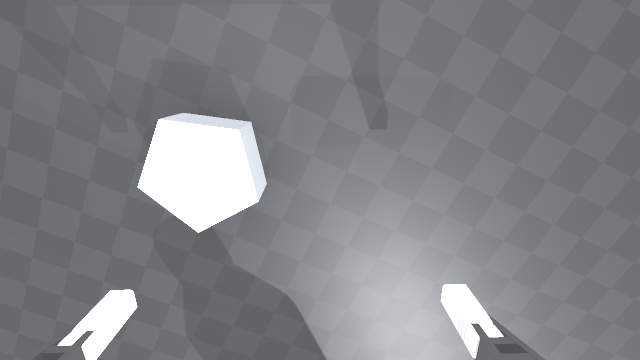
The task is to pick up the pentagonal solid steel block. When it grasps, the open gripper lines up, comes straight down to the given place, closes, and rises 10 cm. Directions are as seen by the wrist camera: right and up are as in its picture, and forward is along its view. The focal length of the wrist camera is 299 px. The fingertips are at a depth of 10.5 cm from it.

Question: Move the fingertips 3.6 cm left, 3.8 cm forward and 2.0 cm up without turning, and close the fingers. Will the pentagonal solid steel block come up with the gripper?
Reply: No
